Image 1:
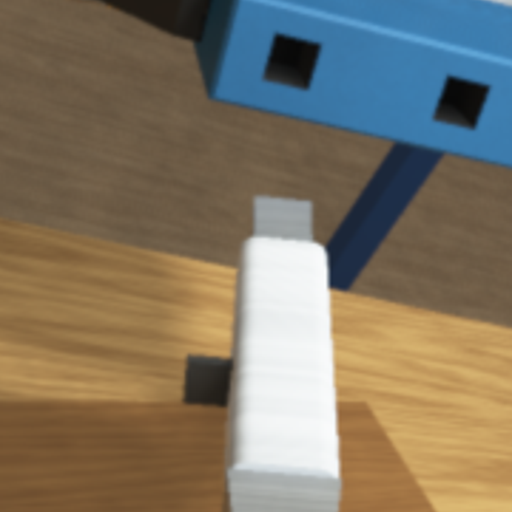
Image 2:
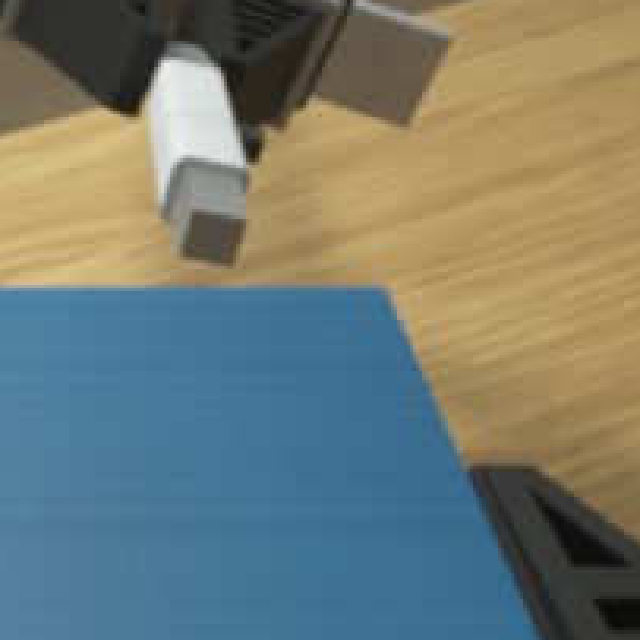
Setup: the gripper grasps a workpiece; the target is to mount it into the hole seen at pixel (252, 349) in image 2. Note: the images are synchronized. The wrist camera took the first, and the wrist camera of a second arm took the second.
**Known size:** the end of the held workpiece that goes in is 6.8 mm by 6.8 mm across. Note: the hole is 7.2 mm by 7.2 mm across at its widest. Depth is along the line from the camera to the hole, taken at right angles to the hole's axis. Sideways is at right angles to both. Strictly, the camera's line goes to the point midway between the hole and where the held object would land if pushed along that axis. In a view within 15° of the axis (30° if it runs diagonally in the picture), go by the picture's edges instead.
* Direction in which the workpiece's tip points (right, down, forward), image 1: [0.00, -0.59, 0.81]
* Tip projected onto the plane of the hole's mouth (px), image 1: (249, 133)
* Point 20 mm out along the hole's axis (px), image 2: (216, 219)
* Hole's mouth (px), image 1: (291, 62)
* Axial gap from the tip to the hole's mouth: 32.6 mm
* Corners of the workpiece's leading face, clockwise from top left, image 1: (255, 194), (310, 200), (303, 246), (249, 241)
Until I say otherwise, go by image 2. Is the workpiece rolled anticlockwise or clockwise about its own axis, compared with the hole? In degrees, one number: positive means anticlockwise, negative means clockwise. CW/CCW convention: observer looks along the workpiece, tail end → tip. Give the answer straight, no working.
9.4
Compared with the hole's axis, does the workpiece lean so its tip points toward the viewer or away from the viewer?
Toward
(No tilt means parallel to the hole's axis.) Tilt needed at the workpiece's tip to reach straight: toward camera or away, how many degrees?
Away, 10.9°
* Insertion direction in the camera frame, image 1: [-0.14, -0.47, 0.87]
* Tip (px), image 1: (279, 221)
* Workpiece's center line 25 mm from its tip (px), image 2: (197, 154)
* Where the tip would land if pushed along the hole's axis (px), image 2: (268, 440)
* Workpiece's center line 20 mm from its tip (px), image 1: (279, 317)
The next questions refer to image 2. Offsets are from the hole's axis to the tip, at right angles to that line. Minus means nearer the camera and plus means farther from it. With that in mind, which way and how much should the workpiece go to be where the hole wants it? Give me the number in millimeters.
-12.2 mm
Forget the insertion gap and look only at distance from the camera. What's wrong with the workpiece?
Too far from the camera.
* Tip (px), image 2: (213, 238)
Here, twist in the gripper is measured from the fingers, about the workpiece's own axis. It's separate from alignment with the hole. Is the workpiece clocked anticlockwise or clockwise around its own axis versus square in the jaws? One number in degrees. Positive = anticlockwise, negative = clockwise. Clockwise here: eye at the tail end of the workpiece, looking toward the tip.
-7.0
